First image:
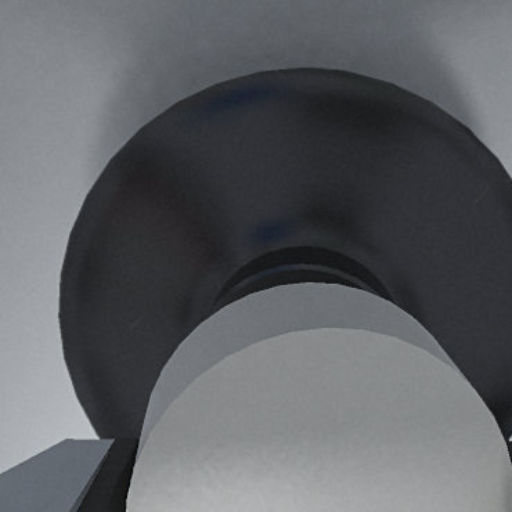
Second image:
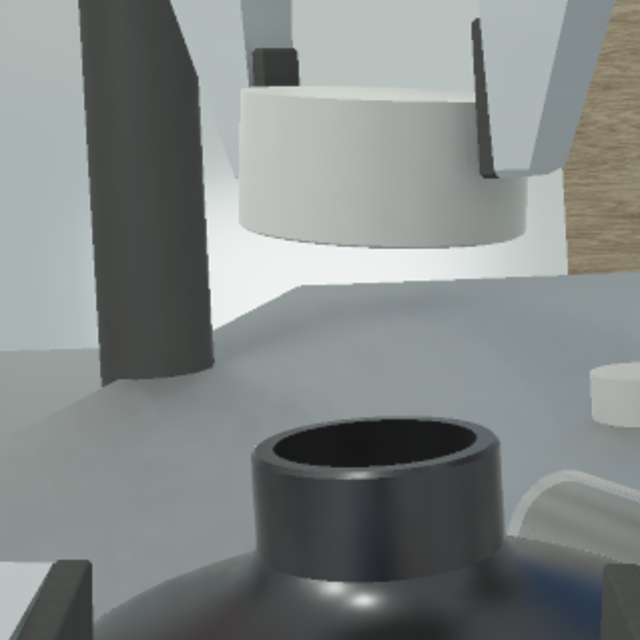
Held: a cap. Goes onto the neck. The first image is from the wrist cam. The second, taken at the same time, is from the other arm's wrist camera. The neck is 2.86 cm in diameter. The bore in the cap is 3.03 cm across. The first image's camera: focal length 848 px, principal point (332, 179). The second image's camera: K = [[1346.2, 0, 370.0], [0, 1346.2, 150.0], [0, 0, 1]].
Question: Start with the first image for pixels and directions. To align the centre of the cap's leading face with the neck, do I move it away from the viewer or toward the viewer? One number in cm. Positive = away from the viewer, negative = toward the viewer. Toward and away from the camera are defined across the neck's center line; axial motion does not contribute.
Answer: 0.21
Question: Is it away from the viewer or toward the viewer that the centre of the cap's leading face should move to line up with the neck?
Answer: Away
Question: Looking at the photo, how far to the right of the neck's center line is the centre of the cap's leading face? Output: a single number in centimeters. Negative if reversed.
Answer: 0.11
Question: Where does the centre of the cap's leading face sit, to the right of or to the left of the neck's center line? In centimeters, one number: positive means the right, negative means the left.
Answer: 0.11
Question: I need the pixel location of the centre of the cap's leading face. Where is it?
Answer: (307, 440)
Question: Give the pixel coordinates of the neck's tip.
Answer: (301, 372)
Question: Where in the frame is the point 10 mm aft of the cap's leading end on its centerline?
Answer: (318, 487)
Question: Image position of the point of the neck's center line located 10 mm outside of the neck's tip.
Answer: (299, 402)
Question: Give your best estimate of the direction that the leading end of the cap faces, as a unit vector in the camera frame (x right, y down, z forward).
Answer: [-0.13, -0.13, 0.98]
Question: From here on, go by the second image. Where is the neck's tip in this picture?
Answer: (374, 441)
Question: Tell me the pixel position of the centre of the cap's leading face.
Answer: (382, 226)
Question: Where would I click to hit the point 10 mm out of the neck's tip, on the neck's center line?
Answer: (369, 354)
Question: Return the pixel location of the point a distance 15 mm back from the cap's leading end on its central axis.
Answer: (385, 95)
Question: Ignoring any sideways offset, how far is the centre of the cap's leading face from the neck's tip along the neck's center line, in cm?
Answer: 2.46 cm
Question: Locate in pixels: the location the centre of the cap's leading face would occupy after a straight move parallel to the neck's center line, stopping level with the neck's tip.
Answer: (394, 439)
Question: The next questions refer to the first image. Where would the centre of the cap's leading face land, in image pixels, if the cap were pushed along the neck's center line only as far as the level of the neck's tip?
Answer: (311, 357)
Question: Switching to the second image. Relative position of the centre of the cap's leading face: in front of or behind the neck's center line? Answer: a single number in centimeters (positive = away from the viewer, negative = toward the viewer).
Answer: 0.06
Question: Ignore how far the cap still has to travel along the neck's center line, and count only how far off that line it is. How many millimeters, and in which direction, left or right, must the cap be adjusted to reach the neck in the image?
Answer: 2.3 mm, left
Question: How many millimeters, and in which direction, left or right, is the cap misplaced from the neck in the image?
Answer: 2.3 mm, right
